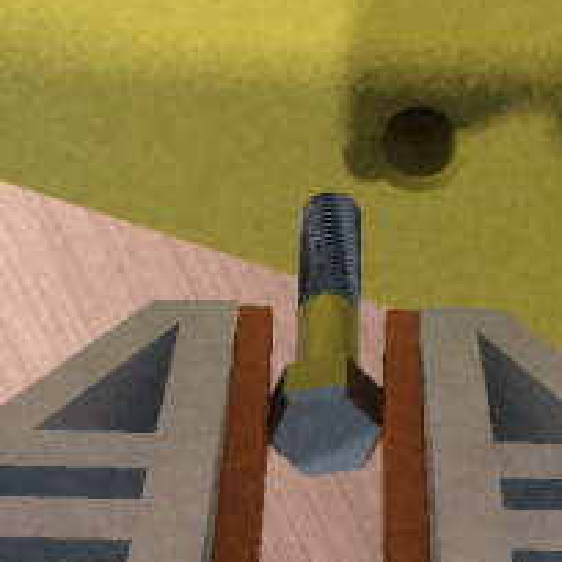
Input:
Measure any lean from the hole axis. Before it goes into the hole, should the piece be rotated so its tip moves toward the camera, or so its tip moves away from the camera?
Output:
It should be rotated so its tip moves away from the camera.

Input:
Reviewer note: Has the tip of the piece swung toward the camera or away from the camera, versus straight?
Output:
The tip has swung 7° toward the camera.

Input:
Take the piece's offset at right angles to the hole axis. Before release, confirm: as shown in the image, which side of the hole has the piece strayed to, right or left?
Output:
Left

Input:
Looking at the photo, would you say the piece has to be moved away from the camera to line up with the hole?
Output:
No

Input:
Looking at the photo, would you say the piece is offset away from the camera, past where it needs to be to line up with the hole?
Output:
Yes

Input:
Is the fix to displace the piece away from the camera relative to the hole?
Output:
No
